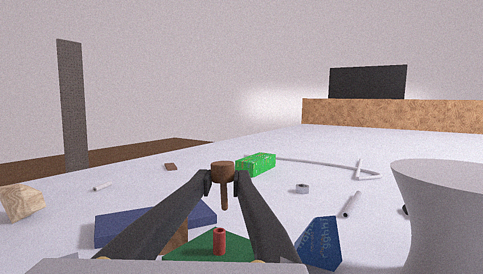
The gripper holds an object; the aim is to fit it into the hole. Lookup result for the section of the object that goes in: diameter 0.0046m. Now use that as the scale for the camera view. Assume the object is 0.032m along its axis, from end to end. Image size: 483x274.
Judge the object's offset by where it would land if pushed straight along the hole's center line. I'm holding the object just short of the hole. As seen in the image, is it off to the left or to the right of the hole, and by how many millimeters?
To the right, 4 mm
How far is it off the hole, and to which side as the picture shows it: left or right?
4 mm to the right
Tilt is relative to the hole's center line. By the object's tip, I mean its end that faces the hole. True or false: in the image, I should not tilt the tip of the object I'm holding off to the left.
False
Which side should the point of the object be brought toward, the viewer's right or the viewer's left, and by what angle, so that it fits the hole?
The viewer's left, 3°
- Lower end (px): [224, 210]
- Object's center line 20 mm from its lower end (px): [223, 181]
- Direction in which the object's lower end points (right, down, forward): [0.05, 0.99, 0.10]
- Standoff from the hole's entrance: 14 mm
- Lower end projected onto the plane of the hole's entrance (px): [224, 229]
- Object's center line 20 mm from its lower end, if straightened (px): [225, 181]
